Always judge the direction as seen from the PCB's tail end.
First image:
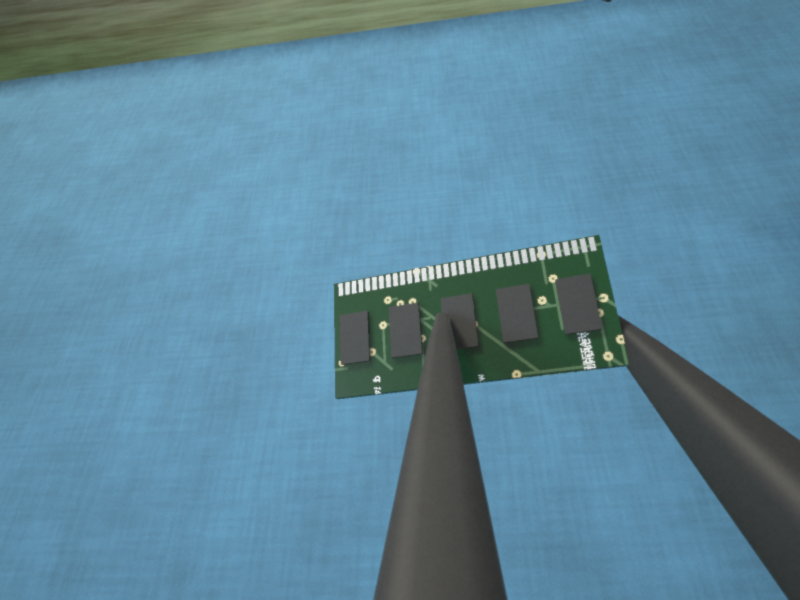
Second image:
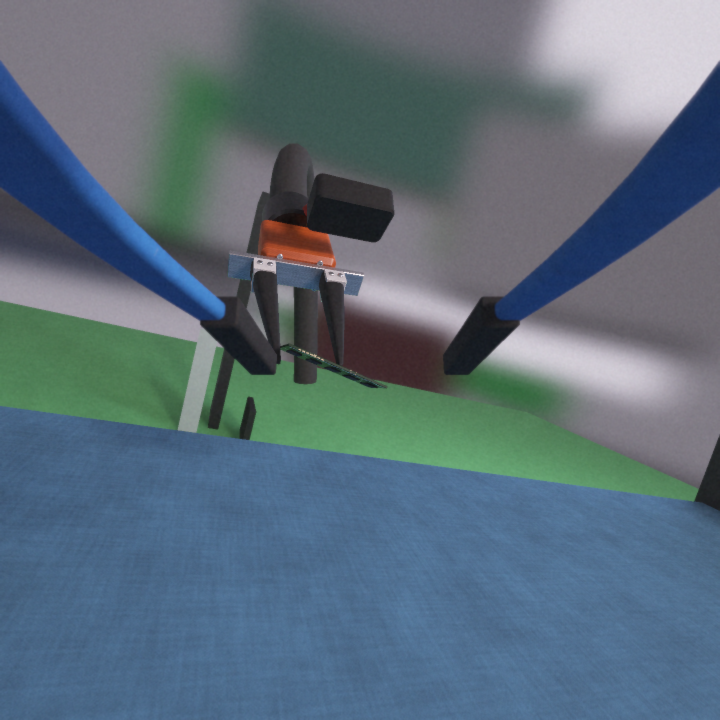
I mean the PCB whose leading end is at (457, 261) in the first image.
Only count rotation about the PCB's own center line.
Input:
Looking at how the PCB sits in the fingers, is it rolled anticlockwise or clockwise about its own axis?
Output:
Anticlockwise
